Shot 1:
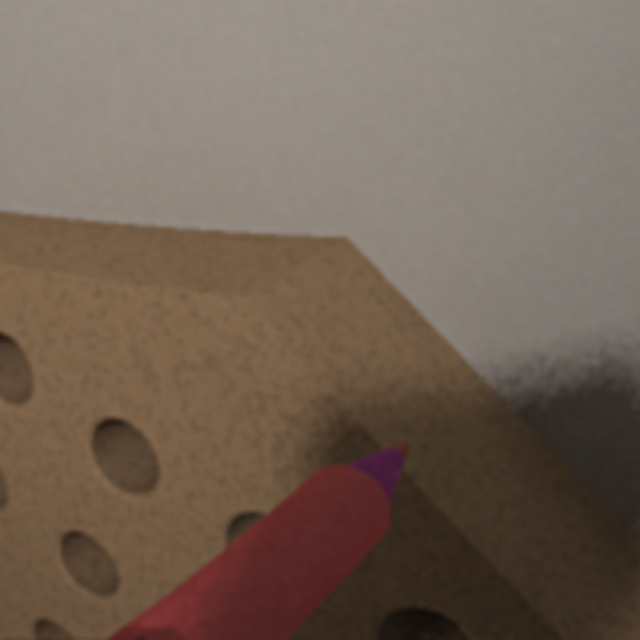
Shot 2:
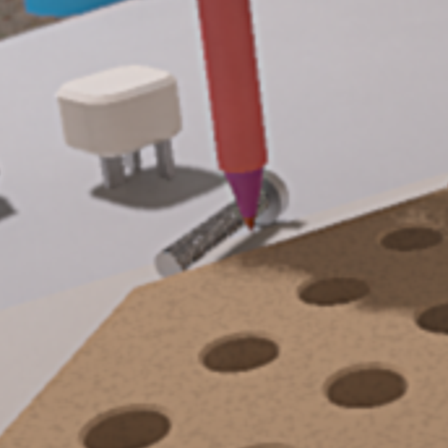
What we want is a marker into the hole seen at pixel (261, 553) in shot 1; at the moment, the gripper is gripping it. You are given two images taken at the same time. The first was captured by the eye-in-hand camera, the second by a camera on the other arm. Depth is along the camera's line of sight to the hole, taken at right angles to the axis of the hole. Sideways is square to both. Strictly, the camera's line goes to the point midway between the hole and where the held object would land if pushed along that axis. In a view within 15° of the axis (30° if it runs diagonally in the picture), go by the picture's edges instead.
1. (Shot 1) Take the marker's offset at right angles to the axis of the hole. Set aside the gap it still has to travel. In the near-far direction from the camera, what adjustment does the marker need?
Move it farther from the camera.

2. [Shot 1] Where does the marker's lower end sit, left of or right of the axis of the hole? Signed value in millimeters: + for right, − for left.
+4

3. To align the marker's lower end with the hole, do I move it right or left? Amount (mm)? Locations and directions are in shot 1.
Left, 4 mm

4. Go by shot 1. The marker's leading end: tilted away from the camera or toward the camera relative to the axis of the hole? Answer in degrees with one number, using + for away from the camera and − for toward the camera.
-1

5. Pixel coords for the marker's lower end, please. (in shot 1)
[404, 445]

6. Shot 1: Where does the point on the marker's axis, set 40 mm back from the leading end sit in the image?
[264, 584]

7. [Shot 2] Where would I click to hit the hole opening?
[334, 288]

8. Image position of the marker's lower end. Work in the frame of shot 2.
[251, 230]

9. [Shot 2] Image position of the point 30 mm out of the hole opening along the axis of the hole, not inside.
[322, 174]

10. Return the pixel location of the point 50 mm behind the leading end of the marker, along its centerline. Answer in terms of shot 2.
[229, 52]

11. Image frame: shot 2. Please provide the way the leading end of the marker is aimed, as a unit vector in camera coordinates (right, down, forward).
[0.05, 0.95, 0.31]

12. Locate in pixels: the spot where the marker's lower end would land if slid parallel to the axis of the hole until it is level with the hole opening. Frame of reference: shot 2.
[252, 240]

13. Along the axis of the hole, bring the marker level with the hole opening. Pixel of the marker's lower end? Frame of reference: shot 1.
[412, 437]
